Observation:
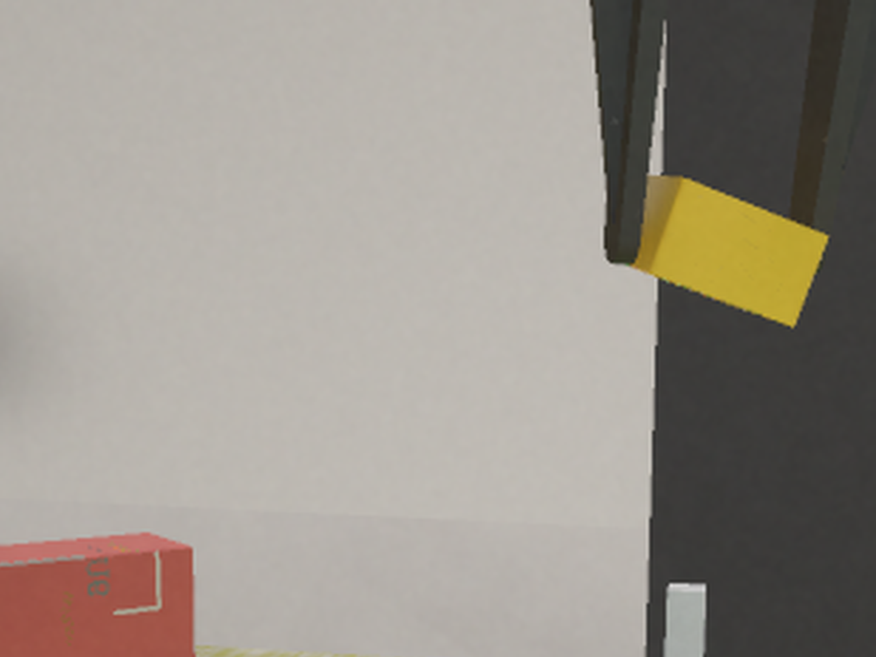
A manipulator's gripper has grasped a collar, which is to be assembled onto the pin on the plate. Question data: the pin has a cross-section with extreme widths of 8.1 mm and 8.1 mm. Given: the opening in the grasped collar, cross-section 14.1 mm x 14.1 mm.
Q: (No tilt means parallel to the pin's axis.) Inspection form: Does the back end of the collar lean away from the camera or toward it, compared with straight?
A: The back end leans 1.8° toward the camera.
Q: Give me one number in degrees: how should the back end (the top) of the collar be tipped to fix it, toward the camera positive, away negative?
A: -1.8°
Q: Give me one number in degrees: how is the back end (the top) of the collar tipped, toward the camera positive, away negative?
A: +1.8°
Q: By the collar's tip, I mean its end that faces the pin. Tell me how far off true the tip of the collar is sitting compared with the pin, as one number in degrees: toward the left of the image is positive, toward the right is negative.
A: 18.3°
